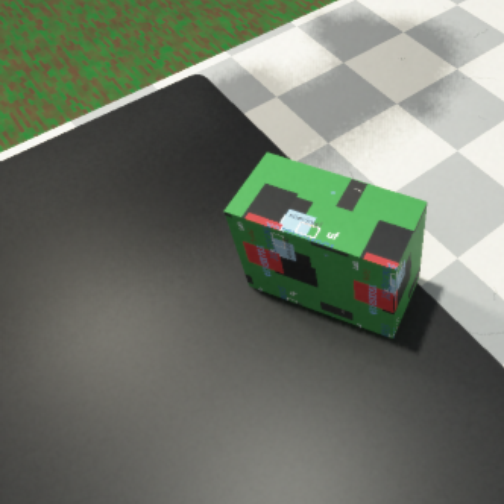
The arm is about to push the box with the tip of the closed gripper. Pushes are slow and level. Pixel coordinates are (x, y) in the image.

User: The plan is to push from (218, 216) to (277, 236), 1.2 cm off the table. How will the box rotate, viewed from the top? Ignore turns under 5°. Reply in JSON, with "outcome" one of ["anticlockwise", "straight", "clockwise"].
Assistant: {"outcome": "straight"}
